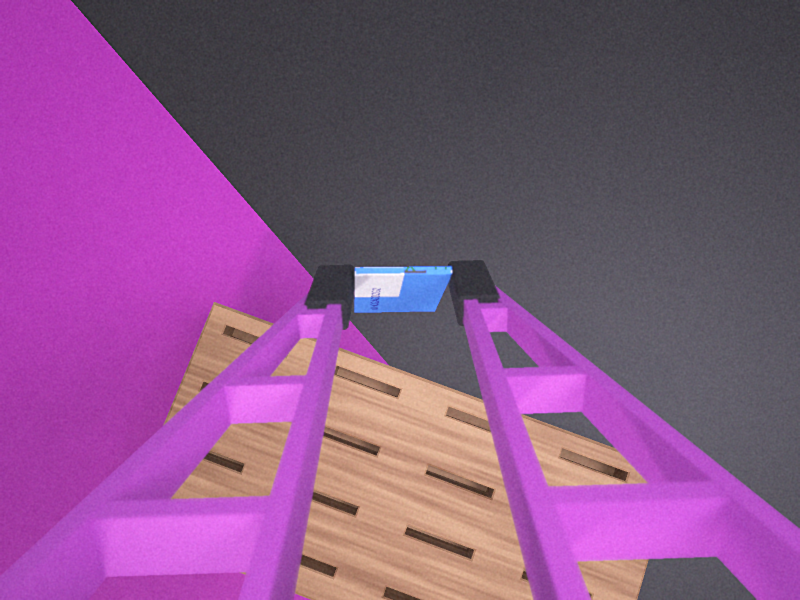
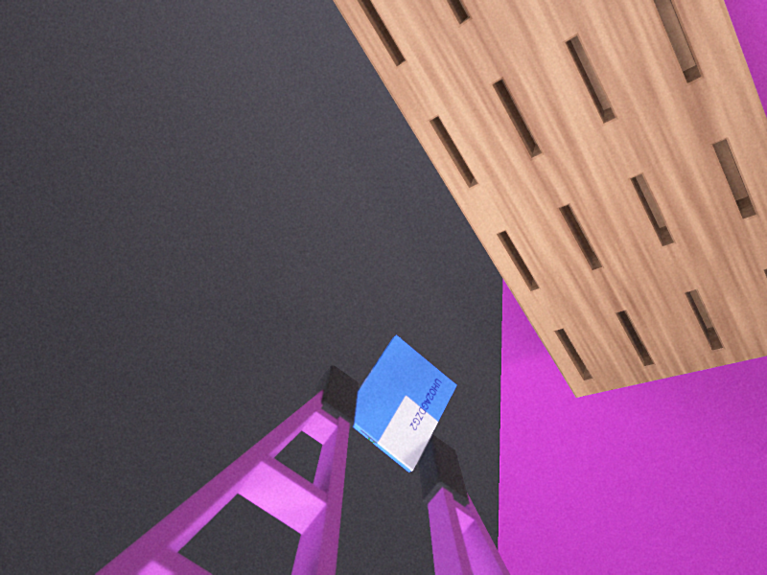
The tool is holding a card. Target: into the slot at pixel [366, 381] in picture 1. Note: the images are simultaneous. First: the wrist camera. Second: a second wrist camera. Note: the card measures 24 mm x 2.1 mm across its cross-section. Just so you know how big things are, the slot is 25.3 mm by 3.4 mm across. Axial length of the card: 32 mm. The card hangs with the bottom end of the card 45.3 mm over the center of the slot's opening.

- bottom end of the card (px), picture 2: [425, 361]
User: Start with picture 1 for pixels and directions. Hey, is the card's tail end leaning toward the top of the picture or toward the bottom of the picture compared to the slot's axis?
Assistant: up
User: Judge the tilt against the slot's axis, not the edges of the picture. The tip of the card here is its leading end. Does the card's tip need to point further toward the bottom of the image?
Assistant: No
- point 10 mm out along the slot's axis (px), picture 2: [514, 278]
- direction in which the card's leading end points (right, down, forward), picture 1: [-0.08, 0.31, 0.95]
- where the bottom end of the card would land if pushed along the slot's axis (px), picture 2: [456, 280]
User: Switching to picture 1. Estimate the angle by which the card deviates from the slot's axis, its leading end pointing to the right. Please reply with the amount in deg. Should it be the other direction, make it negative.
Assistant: -4
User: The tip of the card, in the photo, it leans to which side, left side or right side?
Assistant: left
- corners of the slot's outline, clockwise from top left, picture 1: [336, 365], [400, 388], [397, 397], [333, 374]
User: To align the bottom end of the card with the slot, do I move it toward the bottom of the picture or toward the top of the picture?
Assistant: down
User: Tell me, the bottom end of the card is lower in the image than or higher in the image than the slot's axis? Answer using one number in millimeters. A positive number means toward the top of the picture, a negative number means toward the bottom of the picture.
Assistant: 21.6
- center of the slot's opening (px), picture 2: [518, 262]
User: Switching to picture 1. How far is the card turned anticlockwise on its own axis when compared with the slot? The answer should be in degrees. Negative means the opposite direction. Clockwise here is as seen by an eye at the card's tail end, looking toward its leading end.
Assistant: 22
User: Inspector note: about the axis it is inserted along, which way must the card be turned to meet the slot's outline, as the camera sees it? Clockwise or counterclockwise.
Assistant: clockwise
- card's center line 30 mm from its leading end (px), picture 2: [379, 437]
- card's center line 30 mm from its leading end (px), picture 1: [403, 273]
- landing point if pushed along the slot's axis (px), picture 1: [394, 323]
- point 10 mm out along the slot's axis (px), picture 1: [365, 381]
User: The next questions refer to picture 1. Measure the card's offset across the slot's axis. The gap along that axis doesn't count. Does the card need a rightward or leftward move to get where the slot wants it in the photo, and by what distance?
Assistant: Leftward, 10.2 mm
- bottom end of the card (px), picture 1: [394, 308]
